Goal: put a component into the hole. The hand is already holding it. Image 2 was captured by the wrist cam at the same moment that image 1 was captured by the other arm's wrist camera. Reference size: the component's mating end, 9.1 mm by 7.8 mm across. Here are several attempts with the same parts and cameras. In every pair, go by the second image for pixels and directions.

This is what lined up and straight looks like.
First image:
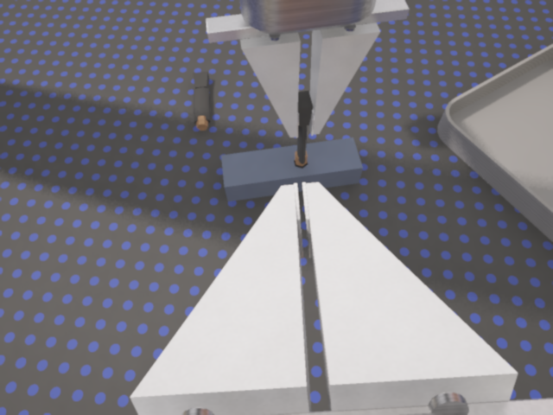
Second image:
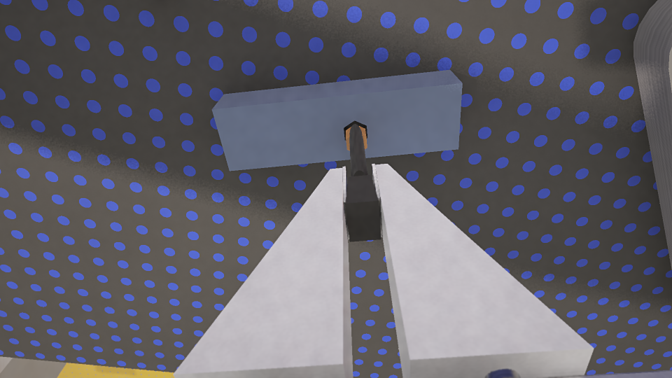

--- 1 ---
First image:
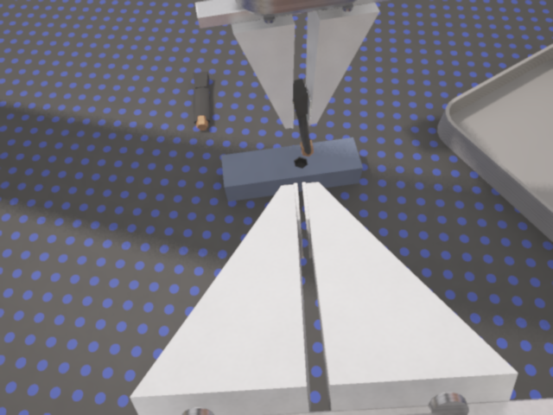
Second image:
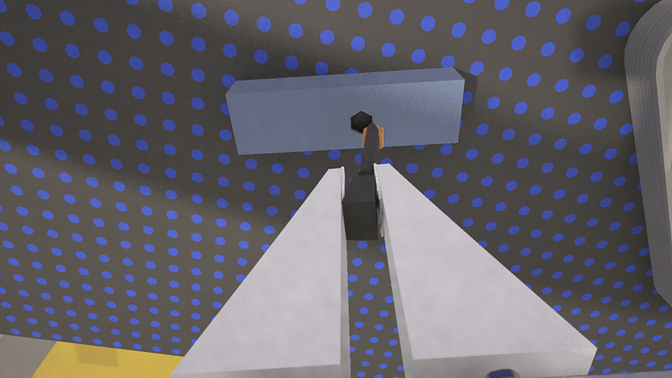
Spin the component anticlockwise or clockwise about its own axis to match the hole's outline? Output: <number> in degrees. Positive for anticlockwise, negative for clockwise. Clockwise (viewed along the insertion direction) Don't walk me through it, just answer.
-3
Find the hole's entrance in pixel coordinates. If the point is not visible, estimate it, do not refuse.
(361, 122)
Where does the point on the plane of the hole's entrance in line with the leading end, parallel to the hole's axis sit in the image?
(371, 122)

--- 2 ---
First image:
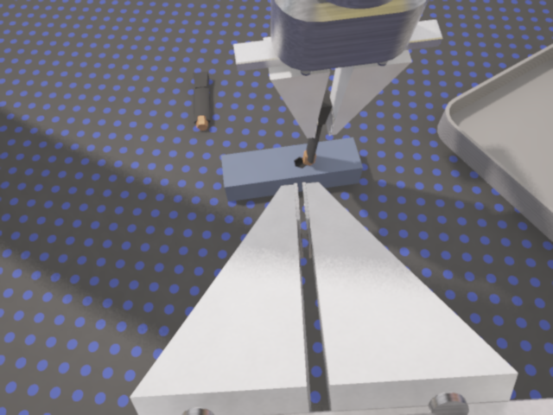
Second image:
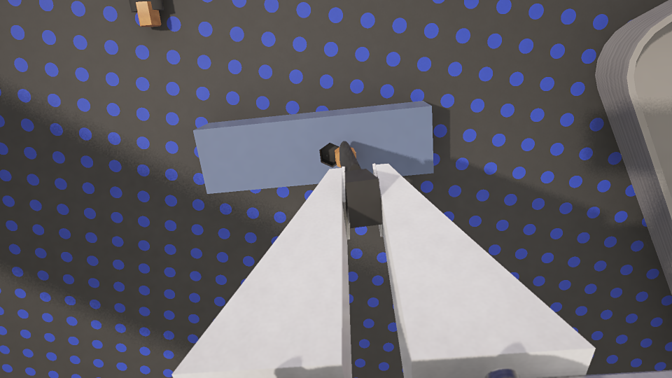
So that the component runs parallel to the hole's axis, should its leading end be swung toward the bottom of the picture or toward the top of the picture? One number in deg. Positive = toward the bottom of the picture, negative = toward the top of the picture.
-1
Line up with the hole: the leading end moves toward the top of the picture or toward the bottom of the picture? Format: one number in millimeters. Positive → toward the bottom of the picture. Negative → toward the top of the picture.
0.5
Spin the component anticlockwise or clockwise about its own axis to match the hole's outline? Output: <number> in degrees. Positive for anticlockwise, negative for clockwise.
0
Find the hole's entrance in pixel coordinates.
(331, 155)
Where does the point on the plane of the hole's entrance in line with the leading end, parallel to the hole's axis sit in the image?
(344, 154)

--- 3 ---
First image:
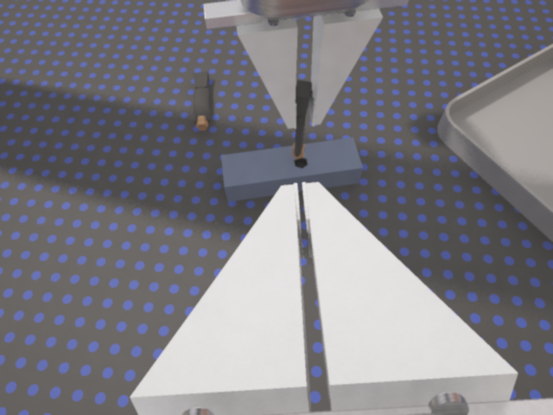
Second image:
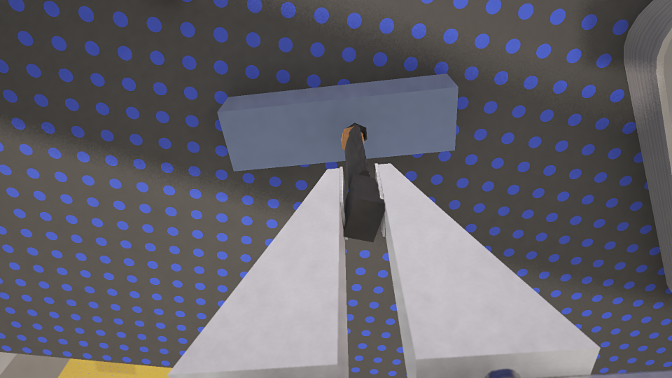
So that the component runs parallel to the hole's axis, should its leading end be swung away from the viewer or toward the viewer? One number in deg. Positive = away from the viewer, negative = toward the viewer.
-1
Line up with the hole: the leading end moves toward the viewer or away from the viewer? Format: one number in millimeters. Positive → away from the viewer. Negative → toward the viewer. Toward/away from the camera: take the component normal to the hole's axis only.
2.5
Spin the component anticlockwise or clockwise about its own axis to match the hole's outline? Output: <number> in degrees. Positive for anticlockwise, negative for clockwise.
20
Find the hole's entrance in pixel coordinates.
(355, 134)
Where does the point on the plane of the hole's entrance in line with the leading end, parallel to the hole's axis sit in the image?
(351, 129)

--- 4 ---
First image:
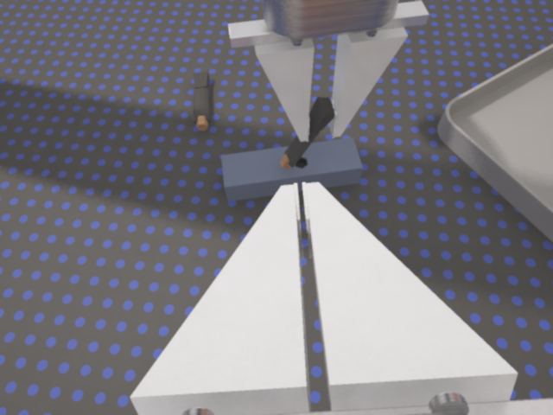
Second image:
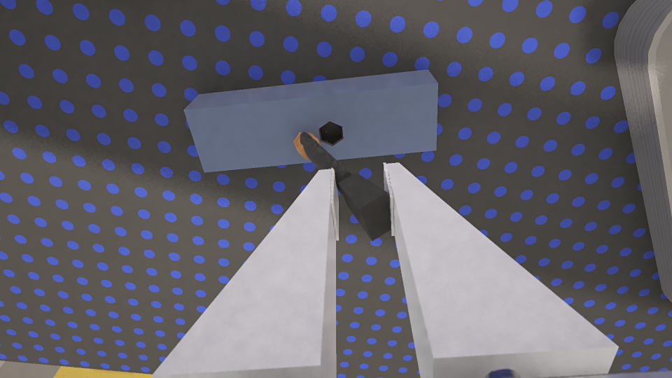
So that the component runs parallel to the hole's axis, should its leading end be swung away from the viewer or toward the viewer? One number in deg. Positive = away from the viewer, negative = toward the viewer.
-5
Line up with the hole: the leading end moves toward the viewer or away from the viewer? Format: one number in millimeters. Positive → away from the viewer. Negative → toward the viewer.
-3.8
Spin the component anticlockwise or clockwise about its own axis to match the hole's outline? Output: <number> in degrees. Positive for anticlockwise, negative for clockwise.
-14
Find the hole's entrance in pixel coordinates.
(331, 133)
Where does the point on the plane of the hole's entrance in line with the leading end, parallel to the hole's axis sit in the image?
(303, 139)

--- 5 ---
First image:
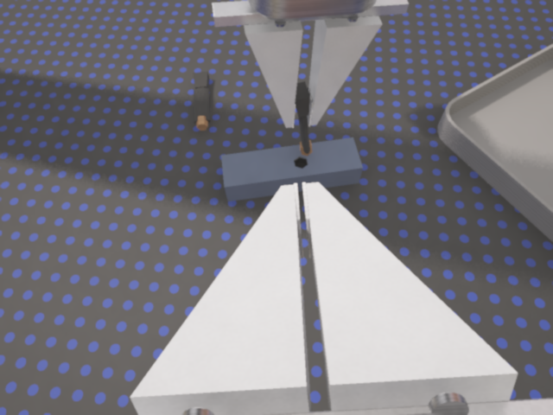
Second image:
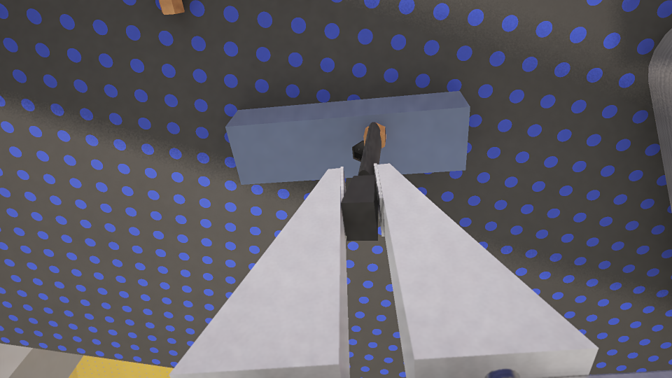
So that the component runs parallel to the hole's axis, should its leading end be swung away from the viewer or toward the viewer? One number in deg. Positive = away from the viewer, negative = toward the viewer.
1
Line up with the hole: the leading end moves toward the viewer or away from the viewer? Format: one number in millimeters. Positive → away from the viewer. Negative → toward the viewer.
9.0
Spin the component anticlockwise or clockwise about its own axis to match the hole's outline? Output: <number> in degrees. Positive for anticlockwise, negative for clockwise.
-2
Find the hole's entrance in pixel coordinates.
(363, 152)
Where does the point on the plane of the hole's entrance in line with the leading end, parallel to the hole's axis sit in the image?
(375, 131)
